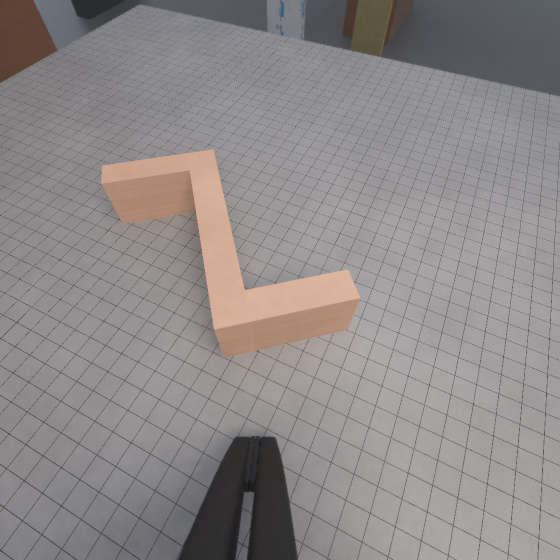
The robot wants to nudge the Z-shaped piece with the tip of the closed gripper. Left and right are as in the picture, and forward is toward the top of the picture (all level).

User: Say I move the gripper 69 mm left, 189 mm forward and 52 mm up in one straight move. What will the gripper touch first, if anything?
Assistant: The Z-shaped piece
